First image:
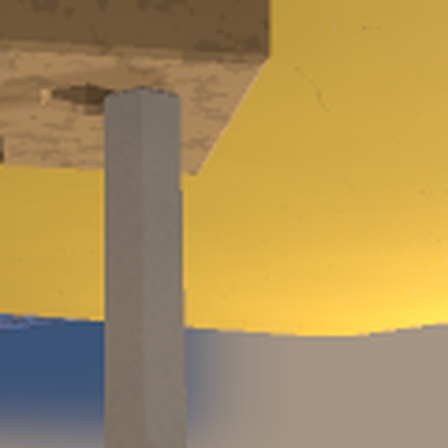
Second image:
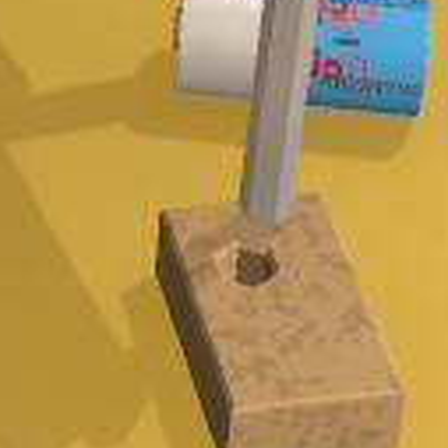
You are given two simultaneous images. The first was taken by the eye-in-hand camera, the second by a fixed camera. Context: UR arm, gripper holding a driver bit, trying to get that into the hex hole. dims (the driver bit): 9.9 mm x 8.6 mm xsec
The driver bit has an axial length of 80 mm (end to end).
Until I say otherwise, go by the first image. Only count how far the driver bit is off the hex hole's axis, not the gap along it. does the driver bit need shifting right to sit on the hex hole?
no
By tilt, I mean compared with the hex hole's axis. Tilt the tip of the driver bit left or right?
Right
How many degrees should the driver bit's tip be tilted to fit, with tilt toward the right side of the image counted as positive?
2°
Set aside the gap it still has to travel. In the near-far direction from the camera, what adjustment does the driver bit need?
Move it farther from the camera.
